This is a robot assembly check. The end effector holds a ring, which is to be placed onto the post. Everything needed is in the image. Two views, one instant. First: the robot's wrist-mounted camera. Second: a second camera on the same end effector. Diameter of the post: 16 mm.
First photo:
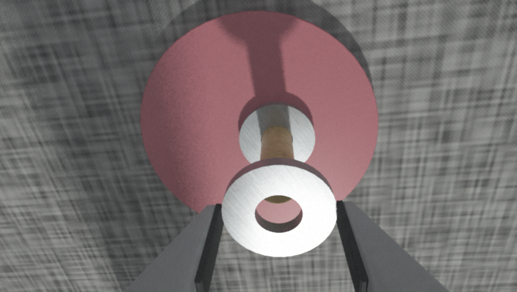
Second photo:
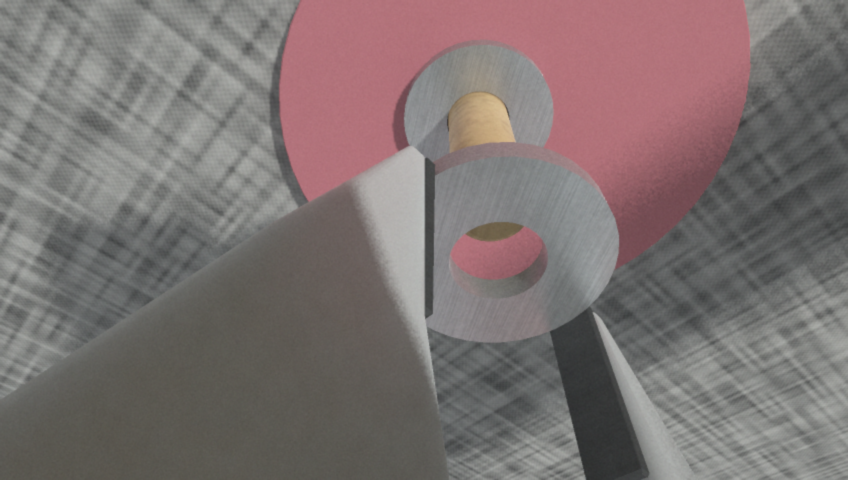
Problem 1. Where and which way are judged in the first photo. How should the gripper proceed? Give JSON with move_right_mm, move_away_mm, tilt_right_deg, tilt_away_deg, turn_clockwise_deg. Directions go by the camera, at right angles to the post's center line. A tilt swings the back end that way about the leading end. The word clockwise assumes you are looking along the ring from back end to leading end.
{"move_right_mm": -0.3, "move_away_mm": 0.3, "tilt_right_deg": 0, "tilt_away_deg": 0, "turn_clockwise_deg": 0}
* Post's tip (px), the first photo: [277, 190]
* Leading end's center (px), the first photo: [278, 205]
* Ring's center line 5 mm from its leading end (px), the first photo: [278, 214]
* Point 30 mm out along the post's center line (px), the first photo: [278, 247]
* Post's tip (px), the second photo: [492, 214]
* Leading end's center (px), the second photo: [495, 243]
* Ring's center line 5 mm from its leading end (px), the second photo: [498, 261]
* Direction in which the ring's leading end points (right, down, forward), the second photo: [0.03, -0.59, 0.81]
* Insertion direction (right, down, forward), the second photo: [0.03, -0.59, 0.81]
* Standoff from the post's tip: 9.7 mm
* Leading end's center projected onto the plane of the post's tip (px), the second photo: [490, 214]
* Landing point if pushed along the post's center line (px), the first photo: [278, 189]
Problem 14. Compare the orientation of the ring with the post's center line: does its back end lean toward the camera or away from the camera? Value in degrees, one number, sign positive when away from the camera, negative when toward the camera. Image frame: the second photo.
0
